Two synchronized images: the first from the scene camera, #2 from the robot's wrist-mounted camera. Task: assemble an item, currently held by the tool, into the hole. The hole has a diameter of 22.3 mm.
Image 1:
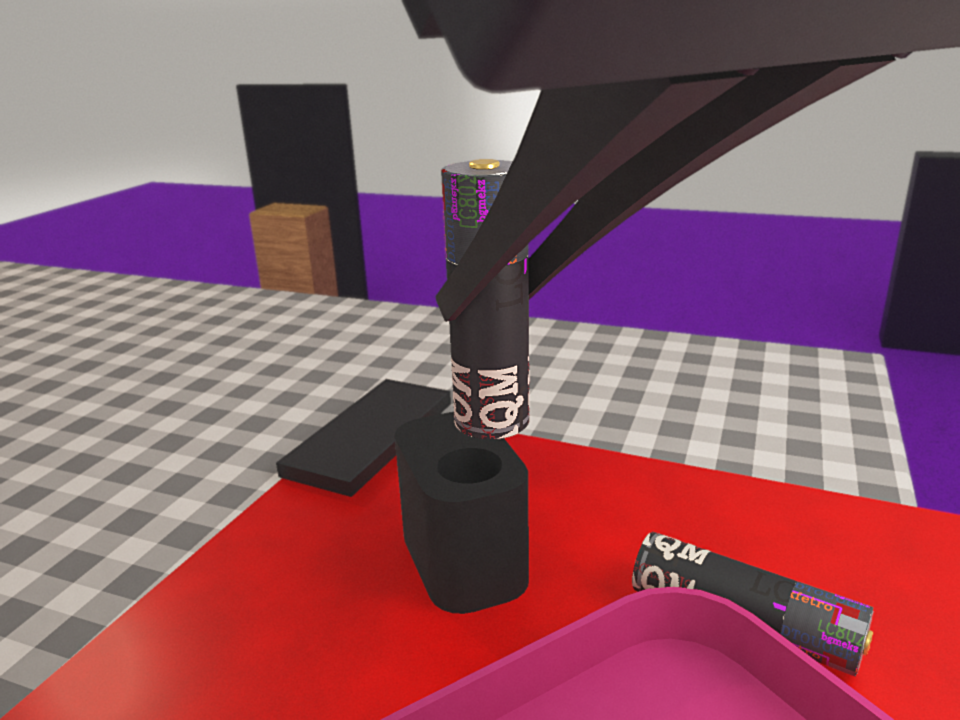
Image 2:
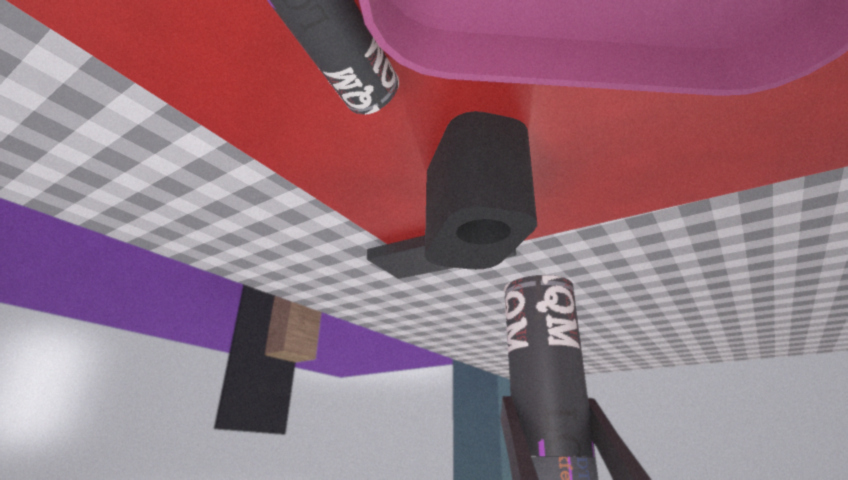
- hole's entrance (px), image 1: [469, 465]
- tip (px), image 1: [492, 420]
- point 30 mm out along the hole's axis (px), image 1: [465, 385]
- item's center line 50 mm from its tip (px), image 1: [486, 247]
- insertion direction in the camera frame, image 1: [0.03, 0.91, 0.42]
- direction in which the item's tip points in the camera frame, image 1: [0.03, 0.91, 0.42]
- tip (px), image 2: [538, 286]
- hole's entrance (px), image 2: [483, 232]
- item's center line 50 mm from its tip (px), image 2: [555, 465]
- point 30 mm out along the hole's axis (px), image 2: [486, 303]
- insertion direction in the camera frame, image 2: [0.01, -0.90, 0.44]
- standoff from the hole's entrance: 0.035 m
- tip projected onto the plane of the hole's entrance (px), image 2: [529, 190]
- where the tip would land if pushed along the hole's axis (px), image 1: [495, 524]

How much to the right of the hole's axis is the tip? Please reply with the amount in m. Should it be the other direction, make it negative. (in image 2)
0.018

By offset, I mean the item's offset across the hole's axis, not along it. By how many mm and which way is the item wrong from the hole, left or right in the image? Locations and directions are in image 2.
18 mm right

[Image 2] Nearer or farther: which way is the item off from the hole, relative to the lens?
Nearer

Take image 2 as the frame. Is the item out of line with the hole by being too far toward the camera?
Yes

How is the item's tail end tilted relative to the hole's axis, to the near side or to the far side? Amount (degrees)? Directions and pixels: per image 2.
0 degrees
